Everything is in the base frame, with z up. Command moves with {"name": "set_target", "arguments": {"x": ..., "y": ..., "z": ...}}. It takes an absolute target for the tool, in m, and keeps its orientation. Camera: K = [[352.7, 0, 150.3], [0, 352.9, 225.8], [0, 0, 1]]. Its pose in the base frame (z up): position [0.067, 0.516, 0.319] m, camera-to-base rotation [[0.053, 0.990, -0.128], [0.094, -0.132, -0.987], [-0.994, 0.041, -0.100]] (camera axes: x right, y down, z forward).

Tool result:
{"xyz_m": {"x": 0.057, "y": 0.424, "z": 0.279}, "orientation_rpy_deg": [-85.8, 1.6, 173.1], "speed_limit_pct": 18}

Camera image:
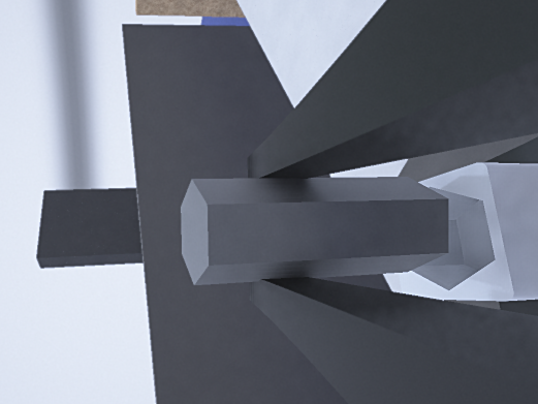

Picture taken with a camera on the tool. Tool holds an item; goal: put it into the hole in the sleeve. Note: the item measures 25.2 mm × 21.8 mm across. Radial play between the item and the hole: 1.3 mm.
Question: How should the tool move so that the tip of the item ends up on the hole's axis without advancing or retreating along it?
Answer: {"name": "set_target", "arguments": {"x": 0.060, "y": 0.423, "z": 0.279}}
